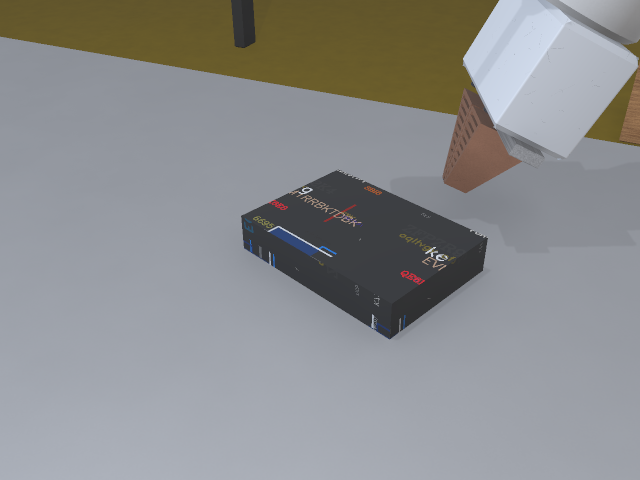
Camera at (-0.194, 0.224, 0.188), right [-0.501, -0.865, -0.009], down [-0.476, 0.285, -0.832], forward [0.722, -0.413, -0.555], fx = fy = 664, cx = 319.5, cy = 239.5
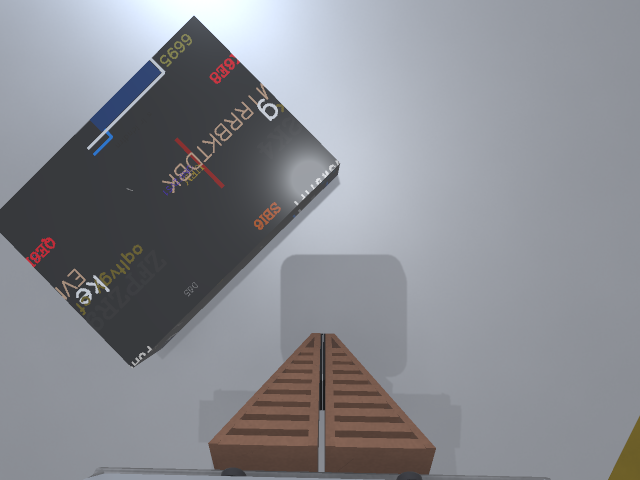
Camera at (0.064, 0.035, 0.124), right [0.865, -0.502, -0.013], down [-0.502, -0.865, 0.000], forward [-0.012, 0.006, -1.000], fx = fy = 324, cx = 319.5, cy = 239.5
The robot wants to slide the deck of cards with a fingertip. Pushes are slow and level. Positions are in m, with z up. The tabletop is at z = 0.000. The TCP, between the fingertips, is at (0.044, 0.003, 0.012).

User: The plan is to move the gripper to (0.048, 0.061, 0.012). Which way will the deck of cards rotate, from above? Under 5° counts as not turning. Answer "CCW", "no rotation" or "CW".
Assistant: CCW

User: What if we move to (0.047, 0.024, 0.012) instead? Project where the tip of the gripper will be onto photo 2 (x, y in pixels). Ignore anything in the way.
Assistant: (298, 291)
